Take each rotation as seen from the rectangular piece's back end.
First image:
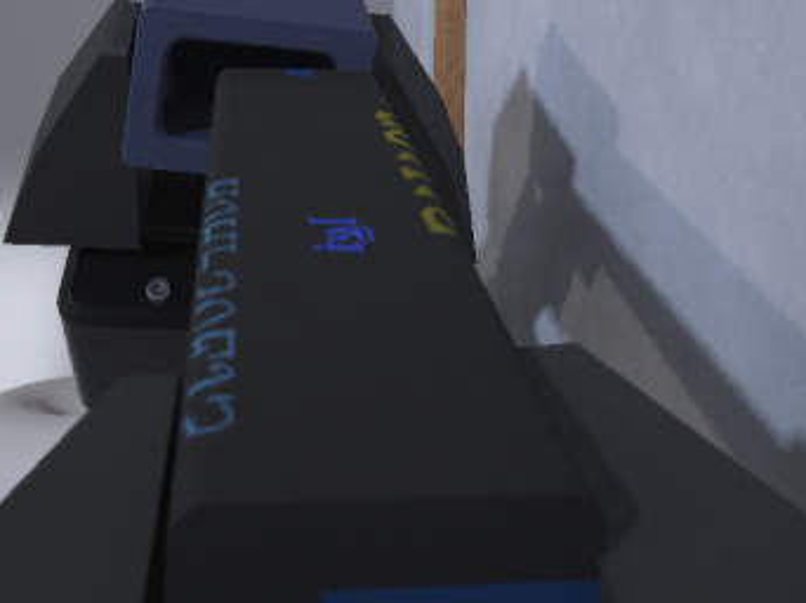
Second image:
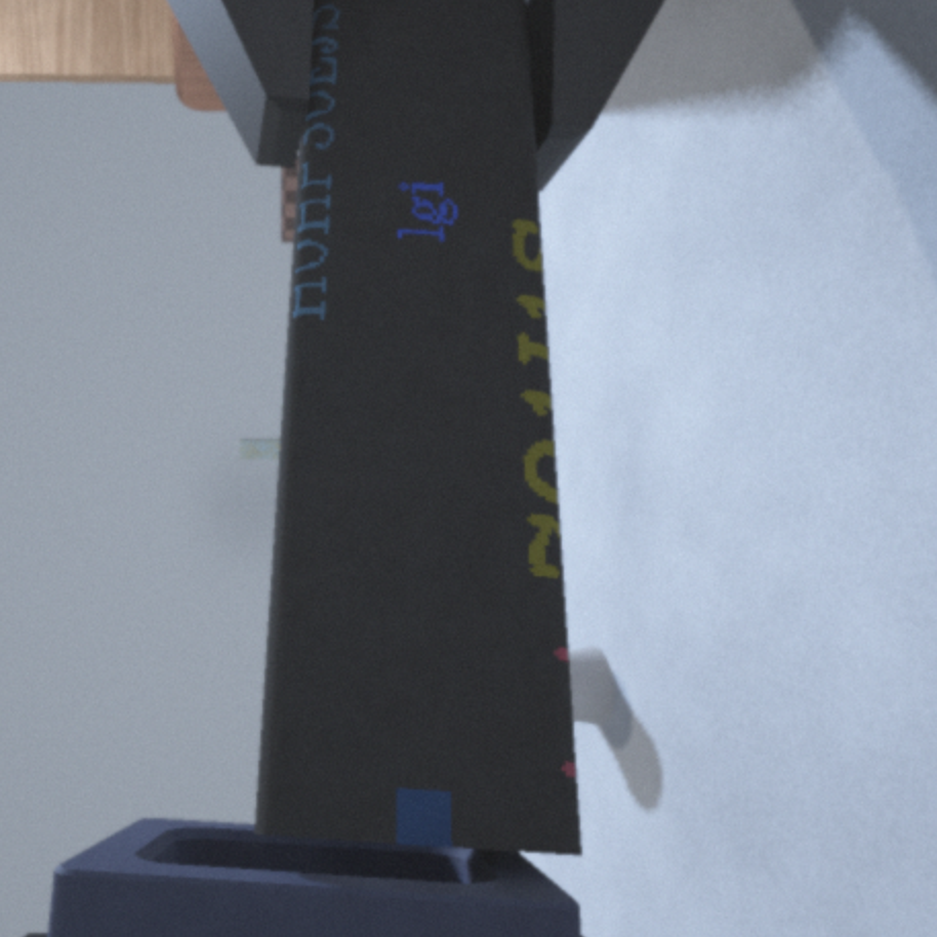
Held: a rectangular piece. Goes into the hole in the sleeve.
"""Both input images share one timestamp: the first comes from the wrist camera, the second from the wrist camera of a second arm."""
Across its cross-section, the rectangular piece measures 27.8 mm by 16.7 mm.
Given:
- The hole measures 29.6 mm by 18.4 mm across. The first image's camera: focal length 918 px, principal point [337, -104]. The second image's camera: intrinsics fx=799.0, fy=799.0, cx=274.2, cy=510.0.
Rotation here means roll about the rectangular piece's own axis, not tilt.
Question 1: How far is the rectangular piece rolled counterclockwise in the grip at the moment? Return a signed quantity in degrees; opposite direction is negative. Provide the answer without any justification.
-5
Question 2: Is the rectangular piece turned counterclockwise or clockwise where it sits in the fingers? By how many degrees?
clockwise, 5°
